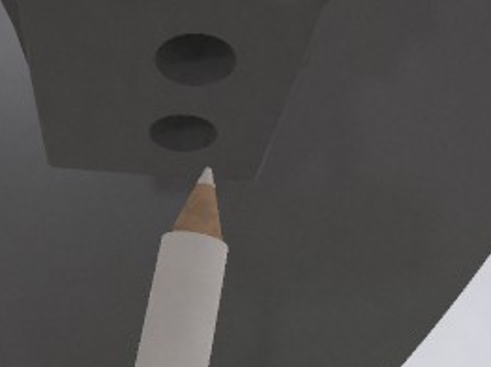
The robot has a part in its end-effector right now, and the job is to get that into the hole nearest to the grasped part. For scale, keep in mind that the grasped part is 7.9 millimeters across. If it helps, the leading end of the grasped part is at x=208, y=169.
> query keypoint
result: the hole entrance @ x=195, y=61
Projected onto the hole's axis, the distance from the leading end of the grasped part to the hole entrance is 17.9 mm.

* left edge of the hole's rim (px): x=154, y=60
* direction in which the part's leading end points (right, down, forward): [0.17, -0.80, 0.57]
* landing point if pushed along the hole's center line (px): x=208, y=60
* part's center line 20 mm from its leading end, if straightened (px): x=208, y=324
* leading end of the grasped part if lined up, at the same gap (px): x=193, y=170
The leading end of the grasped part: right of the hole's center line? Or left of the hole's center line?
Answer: right
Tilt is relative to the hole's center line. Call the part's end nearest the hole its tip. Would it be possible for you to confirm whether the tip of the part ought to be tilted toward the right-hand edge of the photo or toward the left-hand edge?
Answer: It ought to be tilted toward the left-hand edge.
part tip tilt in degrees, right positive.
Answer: 9
